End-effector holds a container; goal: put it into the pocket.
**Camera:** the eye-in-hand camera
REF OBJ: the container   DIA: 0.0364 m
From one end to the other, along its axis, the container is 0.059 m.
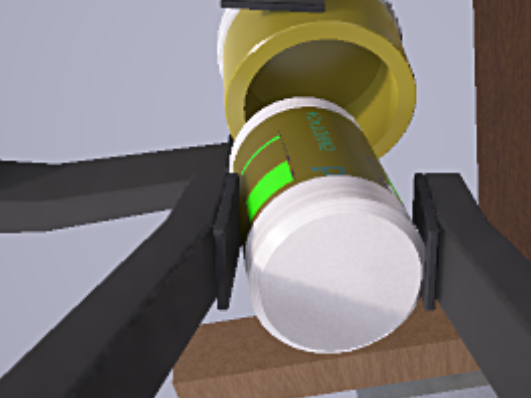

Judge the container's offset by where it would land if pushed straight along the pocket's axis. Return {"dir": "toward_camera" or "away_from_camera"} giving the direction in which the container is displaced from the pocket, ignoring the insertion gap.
{"dir": "toward_camera"}
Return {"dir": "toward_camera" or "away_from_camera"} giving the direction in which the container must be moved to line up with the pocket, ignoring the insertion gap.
{"dir": "away_from_camera"}
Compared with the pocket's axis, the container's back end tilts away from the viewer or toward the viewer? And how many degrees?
Toward, 13°
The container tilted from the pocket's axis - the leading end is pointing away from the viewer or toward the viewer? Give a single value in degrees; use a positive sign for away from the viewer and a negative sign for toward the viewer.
13
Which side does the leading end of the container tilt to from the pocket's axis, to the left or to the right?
Left
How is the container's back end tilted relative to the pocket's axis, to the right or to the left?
Right
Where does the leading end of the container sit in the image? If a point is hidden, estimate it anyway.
(298, 159)
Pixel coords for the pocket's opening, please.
(321, 106)
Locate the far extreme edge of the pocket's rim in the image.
(331, 165)
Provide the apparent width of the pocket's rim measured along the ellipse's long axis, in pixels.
155 px
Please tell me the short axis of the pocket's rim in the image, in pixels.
126 px
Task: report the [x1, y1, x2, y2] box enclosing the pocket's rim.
[244, 39, 398, 166]
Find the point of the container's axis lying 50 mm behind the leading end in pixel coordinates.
(333, 261)
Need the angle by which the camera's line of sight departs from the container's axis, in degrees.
27°
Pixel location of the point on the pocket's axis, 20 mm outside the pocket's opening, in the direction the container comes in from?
(330, 149)
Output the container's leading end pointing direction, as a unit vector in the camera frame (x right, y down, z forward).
[-0.17, -0.40, 0.90]
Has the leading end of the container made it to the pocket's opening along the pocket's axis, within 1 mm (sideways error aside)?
No
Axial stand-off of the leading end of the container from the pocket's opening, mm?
23.2 mm
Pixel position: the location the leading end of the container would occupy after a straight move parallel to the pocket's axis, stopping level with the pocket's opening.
(291, 108)
